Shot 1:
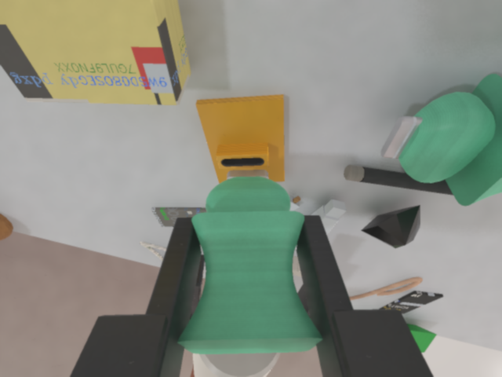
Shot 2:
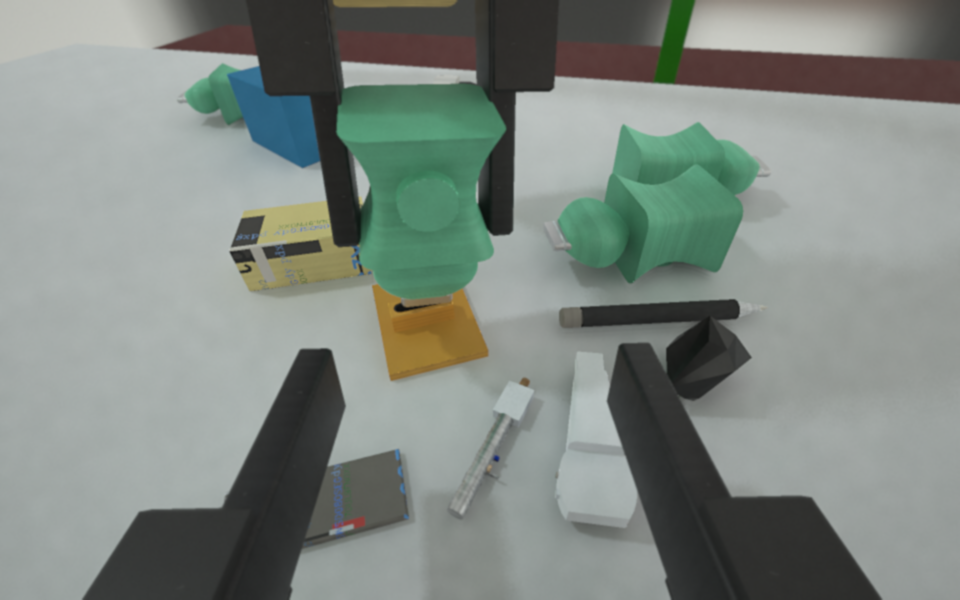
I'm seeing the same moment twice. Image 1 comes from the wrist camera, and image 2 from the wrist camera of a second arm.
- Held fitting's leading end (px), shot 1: (247, 172)
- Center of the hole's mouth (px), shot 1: (242, 162)
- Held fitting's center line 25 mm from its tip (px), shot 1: (248, 212)
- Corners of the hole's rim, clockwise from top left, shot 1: (221, 159), (262, 158), (263, 164), (223, 166)
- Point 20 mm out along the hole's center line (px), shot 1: (239, 191)
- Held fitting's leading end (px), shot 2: (427, 301)
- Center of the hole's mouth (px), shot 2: (420, 303)
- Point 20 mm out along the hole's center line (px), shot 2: (414, 267)
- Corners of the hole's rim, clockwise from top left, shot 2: (394, 305), (443, 294), (445, 301), (396, 312)
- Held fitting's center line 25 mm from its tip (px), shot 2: (425, 255)
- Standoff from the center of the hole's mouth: 3.9 mm
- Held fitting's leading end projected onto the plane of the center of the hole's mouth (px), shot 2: (428, 307)
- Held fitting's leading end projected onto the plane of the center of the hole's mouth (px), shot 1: (248, 167)
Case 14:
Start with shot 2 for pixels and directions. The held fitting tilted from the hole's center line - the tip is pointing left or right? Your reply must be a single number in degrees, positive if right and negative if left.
-4
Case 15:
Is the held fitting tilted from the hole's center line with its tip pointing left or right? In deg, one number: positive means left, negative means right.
4
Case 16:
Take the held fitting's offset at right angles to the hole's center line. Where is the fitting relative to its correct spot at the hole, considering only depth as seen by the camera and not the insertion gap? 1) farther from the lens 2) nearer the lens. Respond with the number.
2
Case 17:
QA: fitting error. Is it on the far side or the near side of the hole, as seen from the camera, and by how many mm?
Near side, 3.7 mm
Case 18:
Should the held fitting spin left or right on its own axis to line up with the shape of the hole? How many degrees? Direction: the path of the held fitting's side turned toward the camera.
Right, 6°
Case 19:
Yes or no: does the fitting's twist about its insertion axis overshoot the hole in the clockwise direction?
Yes
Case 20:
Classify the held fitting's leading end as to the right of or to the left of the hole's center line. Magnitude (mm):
Right, 3.0 mm
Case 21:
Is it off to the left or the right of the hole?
right
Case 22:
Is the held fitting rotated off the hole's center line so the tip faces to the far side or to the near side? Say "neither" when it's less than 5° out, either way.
neither
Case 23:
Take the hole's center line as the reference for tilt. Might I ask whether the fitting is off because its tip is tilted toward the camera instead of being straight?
No
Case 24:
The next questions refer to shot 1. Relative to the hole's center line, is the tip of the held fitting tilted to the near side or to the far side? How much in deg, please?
Near side, 3°
